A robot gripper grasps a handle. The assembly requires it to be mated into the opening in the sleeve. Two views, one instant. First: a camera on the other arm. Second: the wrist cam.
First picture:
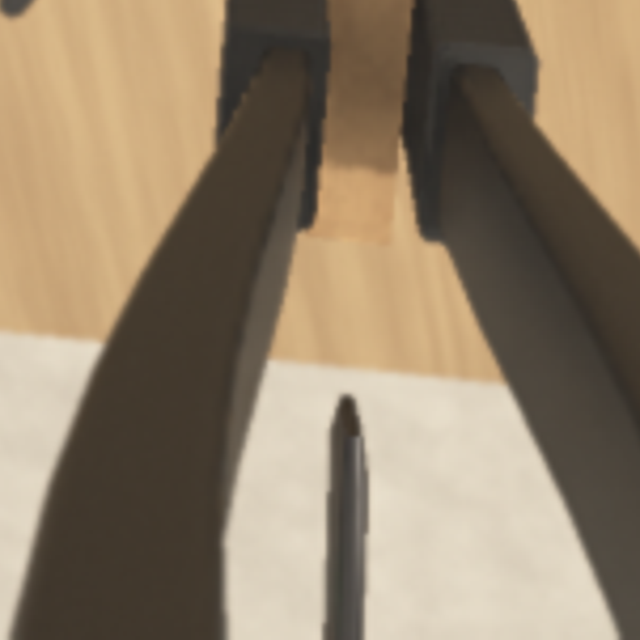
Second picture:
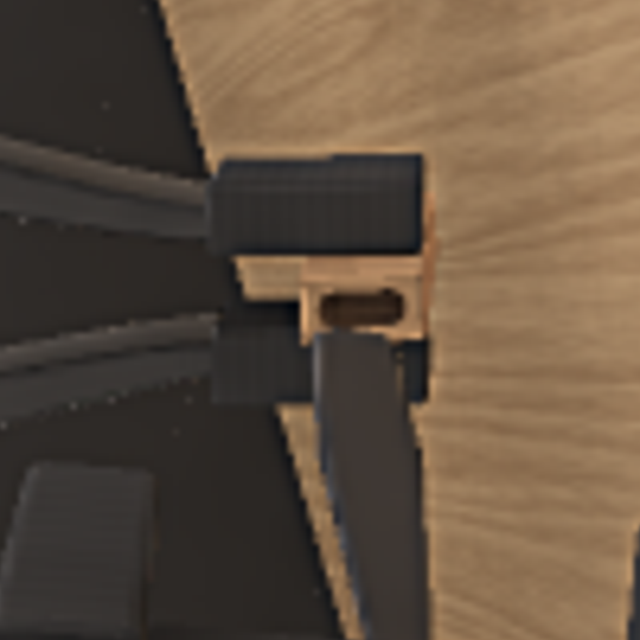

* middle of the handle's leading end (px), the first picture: [350, 415]
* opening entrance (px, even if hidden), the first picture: [347, 203]
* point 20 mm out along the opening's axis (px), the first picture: [327, 422]
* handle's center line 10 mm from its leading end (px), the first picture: [346, 516]
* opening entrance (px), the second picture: [361, 309]
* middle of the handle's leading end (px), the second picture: [351, 337]
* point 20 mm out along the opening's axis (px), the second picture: [349, 360]
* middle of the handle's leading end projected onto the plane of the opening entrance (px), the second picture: [363, 290]
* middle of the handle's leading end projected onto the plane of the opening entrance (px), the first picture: [369, 203]
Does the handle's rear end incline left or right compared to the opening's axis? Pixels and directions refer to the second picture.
right
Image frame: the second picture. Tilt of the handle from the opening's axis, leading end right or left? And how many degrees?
5.6 degrees left
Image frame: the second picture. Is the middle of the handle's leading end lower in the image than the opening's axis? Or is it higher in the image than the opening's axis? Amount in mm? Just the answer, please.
2.1 mm higher
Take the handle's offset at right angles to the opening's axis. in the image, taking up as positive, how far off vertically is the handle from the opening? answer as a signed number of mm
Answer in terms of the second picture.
+2.1 mm
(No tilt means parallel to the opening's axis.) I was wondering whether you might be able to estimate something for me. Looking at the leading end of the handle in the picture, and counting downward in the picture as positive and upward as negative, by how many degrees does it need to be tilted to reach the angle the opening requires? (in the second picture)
-3.8°
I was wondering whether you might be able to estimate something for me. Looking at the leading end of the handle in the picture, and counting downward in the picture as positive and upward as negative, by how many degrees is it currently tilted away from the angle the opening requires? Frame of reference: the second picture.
+3.8°
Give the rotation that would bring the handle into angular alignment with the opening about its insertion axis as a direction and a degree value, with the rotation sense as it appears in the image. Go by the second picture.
anticlockwise 10.0 deg
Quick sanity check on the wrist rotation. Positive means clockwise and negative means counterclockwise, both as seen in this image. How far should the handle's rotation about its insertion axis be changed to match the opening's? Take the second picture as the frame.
-10.0°
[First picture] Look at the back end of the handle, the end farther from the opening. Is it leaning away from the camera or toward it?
Away
